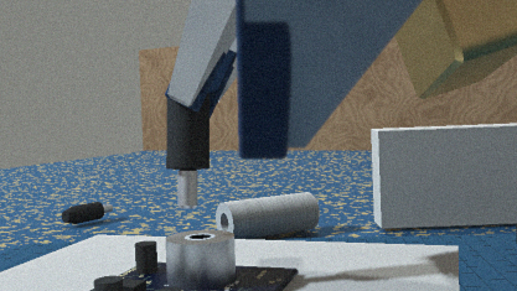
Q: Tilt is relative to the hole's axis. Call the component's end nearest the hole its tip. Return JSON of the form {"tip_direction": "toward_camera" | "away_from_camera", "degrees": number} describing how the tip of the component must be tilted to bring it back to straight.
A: {"tip_direction": "away_from_camera", "degrees": 8.8}
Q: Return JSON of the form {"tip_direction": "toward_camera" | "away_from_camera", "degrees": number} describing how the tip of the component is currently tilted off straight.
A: {"tip_direction": "toward_camera", "degrees": 8.8}
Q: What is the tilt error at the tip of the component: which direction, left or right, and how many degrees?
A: Left, 2.6°
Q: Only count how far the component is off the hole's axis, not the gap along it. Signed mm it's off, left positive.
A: 3.0 mm
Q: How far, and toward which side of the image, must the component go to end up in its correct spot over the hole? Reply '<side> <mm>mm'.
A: right 3.0mm
